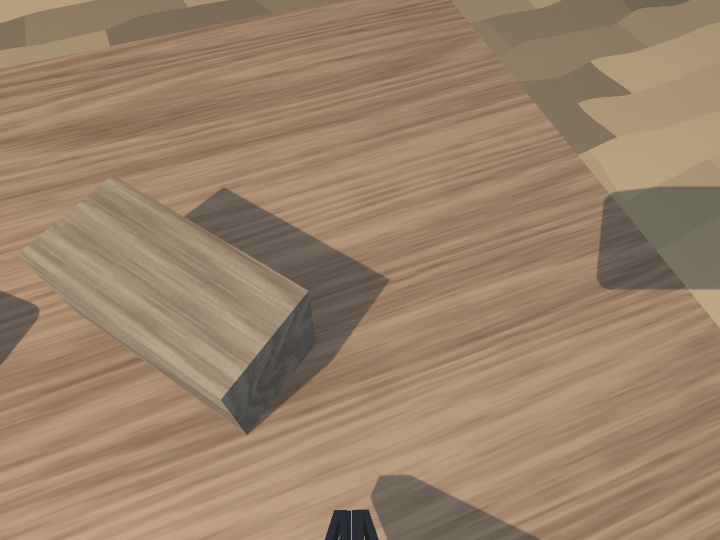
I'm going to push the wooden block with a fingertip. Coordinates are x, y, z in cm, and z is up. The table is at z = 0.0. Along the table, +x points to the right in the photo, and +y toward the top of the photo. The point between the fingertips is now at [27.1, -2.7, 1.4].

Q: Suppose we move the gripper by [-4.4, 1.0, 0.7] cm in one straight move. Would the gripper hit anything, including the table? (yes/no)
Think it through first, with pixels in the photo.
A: Path of the gripper's tip: [351, 517] to [156, 463]
Height above the table: 1.4 cm to 2.2 cm
Nothing is in the way.
Answer: no

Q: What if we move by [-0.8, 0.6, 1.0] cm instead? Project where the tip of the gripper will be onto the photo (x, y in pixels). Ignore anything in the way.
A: [314, 484]
